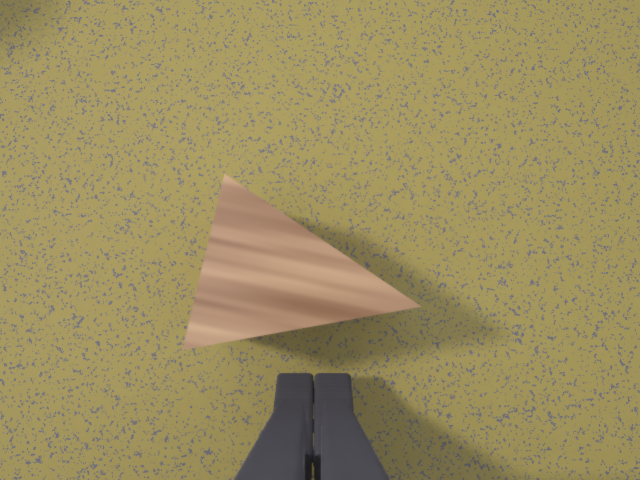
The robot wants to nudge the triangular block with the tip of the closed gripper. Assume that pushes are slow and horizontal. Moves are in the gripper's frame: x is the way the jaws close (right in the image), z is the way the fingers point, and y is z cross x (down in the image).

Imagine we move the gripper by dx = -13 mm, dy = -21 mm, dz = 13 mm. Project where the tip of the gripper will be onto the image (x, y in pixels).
(270, 299)

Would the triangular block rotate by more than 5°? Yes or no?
Yes

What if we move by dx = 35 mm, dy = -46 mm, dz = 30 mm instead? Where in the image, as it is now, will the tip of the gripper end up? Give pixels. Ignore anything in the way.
(429, 198)

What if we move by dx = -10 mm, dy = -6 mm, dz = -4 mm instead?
(278, 379)
